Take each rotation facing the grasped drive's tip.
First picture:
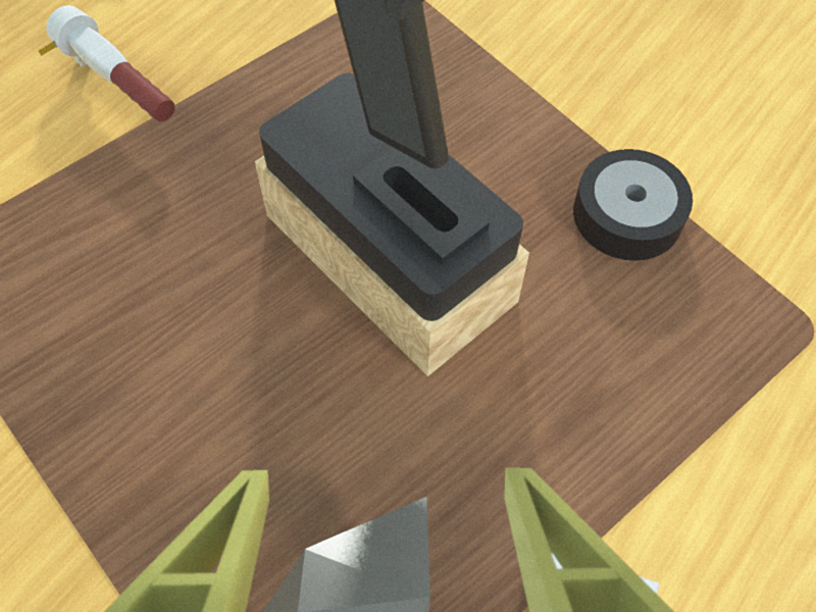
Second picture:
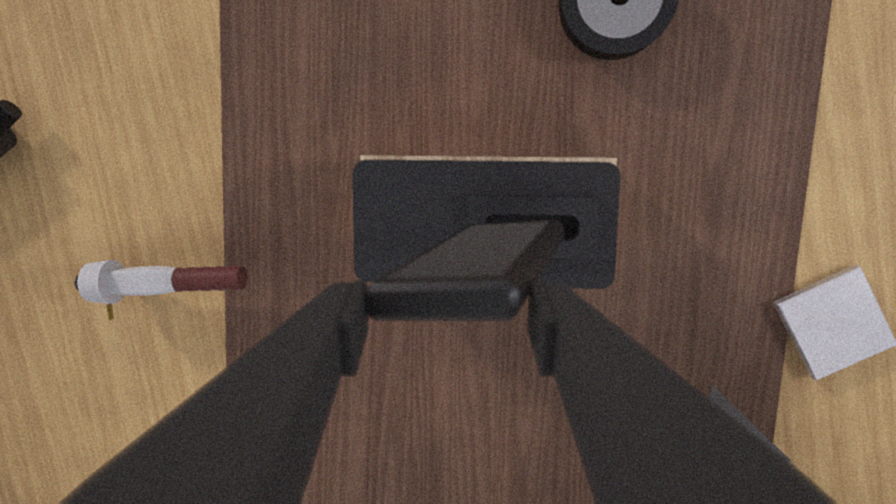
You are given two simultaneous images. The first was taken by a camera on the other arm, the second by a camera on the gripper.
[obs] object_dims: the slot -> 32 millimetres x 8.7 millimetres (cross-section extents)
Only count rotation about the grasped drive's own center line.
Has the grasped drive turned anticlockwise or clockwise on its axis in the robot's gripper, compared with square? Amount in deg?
Clockwise, 6°
